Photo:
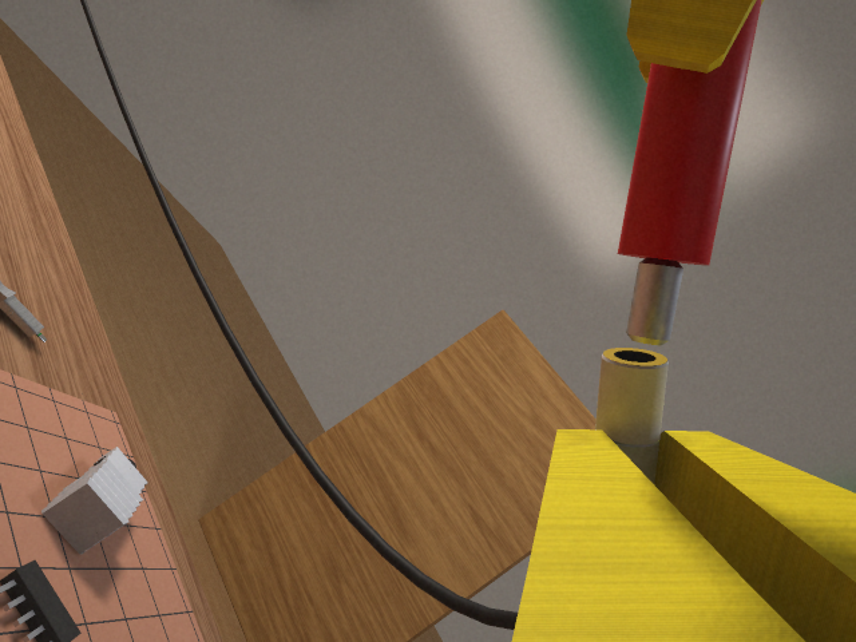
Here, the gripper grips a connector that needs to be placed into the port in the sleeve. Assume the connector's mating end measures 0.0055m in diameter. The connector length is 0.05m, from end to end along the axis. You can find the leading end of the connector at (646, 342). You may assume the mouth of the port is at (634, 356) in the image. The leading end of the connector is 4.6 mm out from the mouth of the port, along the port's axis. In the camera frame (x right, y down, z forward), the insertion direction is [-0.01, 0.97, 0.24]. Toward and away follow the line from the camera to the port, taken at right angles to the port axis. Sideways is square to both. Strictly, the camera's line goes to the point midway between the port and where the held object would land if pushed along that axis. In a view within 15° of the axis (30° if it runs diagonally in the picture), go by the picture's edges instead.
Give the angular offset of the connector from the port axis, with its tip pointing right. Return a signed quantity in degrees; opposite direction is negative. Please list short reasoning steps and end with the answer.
Tip at (646, 342)
30 mm back along its center line: (690, 108)
If it were straight, that would be at (672, 101)
The difference has a component of 20.1 px right
At about 8.87 px/mm, that's 20.1 / 8.87 = 2.3 mm
Its rear end leans asin(2.3 / 30) = 4° that way, so its tip points left
Answer: -4

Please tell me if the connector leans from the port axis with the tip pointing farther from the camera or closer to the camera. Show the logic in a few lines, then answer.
If it were straight, the connector would be seen about 76° from end-on
It's seen about 84° from end-on
Its rear end leans 84 - 76 = 8° farther from the camera, so its tip points closer to the camera
Answer: Closer

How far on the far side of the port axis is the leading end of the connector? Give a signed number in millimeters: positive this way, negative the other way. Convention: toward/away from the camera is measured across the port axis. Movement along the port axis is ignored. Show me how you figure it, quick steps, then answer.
Tip at (646, 342), port at (634, 356)
Gap along the axis ≈ 4.6 mm
Pushed straight in, it lands at (643, 375)
Its miss has a component of 17.7 px closer to the camera
Scale that way ≈ 2.03 px/mm
Offset = 17.7 / 2.03 = 8.7 mm
Answer: -8.7

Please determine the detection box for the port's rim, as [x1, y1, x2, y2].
[613, 350, 655, 362]

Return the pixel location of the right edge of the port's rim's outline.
(656, 358)

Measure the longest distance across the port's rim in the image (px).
42 px

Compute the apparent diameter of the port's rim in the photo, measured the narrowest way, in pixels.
11 px

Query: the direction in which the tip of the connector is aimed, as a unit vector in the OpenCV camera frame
[-0.14, 0.98, 0.13]
